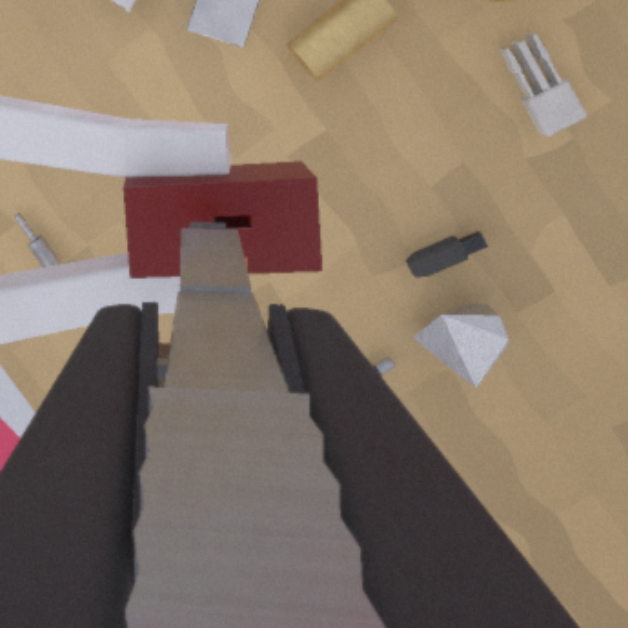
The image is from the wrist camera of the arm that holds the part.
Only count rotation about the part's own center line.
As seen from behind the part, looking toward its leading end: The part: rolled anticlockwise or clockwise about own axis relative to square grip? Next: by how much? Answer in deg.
0°

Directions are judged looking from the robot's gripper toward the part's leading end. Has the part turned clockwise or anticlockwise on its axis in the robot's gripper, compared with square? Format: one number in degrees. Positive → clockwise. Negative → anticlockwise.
0

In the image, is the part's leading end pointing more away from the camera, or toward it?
away
